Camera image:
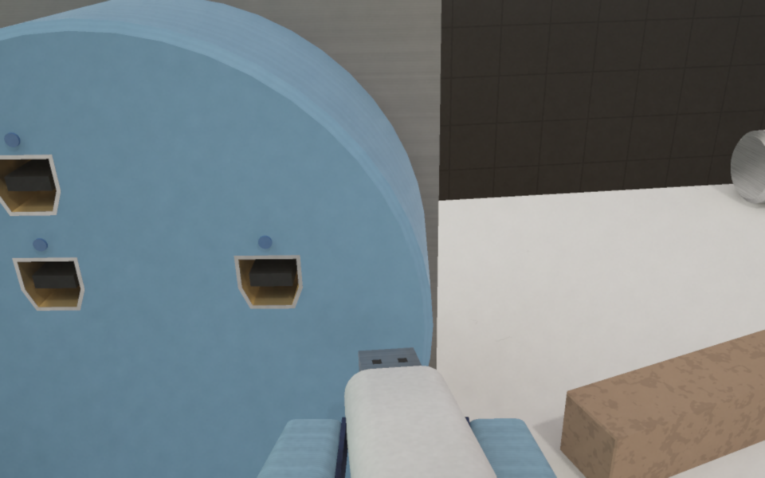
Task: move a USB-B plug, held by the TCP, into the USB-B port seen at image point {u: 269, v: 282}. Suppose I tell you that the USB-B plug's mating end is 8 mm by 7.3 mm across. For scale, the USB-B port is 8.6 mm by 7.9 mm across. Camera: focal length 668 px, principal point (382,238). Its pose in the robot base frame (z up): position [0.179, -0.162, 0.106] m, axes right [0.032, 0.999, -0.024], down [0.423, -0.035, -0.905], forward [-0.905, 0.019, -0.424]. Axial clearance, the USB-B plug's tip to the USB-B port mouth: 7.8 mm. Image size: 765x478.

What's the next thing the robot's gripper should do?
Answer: Swing the USB-B plug's back end 3.5° left and 18.1° away from the camera, pivoting on its tip. Move the USB-B plug 19.3 mm left and 7.0 mm toward the camera. Then slide it straight in.
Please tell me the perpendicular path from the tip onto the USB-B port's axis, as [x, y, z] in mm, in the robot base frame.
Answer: [-1.0, -17.4, 10.9]
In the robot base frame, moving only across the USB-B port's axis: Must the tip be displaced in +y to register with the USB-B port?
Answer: No
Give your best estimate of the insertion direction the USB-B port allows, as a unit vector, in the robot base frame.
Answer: [-1.00, 0.06, 0.00]
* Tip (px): (386,372)
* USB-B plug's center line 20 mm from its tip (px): (403,430)
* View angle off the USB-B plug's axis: 20.2°
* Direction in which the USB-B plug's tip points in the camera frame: [-0.09, -0.14, 0.99]
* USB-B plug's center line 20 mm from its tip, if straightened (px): (383,475)
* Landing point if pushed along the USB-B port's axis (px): (387,342)
